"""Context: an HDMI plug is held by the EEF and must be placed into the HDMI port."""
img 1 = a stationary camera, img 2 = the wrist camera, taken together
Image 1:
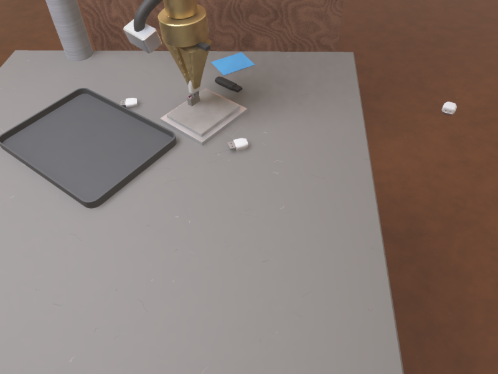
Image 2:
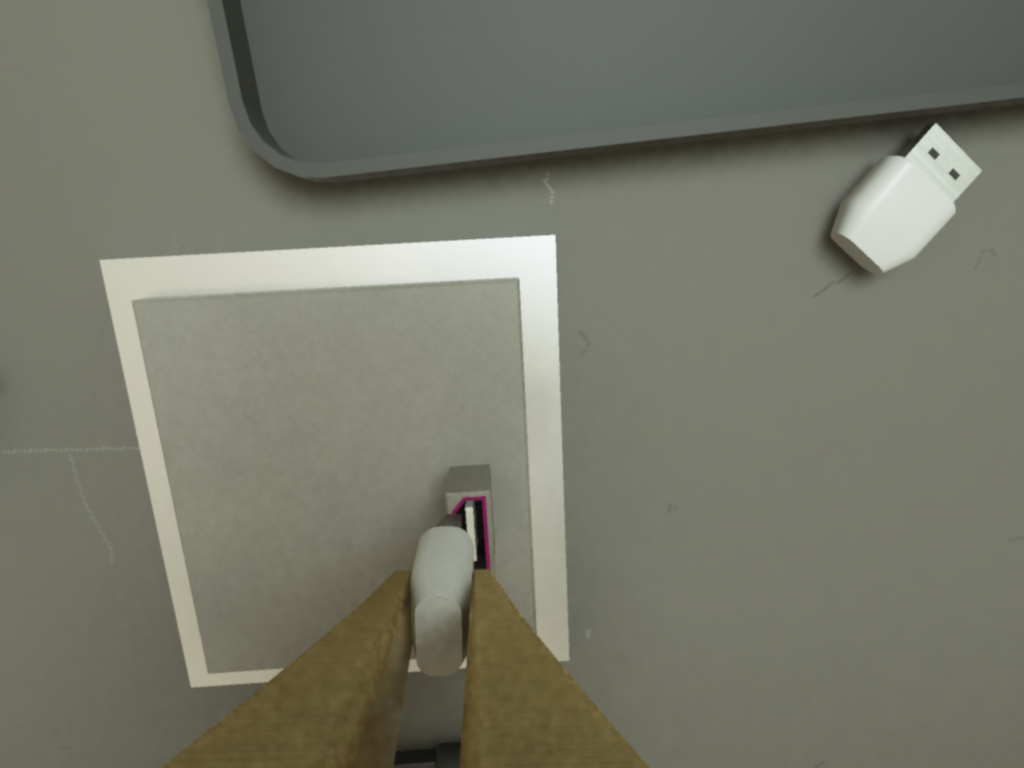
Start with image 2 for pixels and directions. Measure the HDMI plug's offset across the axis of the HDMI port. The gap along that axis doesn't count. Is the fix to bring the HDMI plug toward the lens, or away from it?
Toward the lens, 2.5 mm.

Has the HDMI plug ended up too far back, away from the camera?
Yes

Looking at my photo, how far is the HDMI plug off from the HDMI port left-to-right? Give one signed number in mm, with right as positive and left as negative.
-3.8 mm

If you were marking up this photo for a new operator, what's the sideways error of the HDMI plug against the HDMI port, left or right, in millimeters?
Left, 3.8 mm

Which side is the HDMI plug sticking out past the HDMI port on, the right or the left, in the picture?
left

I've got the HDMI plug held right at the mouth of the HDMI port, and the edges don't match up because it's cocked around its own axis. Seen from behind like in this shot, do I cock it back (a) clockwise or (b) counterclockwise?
b

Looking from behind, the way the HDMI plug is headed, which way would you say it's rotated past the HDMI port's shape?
Clockwise.

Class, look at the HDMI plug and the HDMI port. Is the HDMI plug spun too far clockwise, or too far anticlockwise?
clockwise
